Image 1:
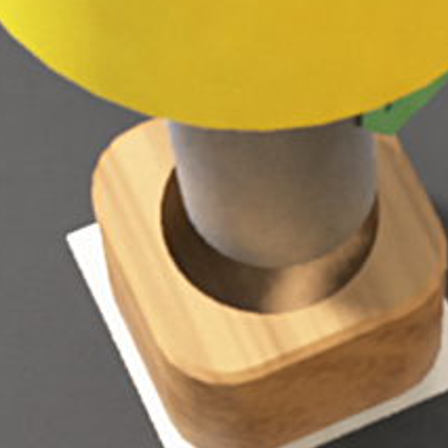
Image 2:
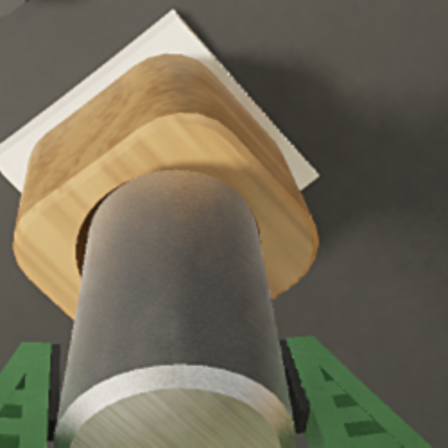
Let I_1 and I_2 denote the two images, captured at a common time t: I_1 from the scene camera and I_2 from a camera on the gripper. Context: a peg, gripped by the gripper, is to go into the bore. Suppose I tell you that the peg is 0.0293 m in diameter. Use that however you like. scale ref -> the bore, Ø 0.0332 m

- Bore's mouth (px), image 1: (269,212)
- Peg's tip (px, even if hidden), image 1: (280,184)
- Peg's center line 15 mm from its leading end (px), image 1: (272,138)
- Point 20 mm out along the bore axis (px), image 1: (266,154)
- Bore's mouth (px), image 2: (168,251)
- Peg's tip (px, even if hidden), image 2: (173,237)
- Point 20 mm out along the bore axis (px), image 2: (176,313)
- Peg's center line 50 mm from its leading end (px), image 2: (174,423)
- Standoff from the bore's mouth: 2 mm
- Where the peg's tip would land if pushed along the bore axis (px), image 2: (172,232)
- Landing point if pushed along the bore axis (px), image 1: (281,190)

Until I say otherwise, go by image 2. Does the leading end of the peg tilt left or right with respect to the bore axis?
Right

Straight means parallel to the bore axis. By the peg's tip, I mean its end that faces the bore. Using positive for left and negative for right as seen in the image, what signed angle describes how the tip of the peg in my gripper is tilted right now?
-3°

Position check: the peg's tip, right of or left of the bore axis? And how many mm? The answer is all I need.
Right, 1 mm

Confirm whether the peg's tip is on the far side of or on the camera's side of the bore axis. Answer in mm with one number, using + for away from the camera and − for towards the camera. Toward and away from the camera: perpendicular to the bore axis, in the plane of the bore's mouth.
-4

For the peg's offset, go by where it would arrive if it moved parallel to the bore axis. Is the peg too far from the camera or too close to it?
Too close to the camera, by 4 mm.

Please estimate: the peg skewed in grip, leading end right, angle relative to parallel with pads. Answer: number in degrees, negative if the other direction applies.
5

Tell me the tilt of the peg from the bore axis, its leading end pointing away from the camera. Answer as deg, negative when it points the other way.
1

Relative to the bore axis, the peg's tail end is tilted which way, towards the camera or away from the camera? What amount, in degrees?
Towards, 1 deg

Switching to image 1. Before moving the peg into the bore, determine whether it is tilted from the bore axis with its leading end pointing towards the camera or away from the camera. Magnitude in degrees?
Towards, 1 deg

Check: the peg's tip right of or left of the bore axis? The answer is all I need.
Right

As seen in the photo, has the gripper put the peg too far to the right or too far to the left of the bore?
It has put it too far to the right.

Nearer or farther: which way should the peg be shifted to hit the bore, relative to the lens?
Nearer

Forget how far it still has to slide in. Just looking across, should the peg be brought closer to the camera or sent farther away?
closer
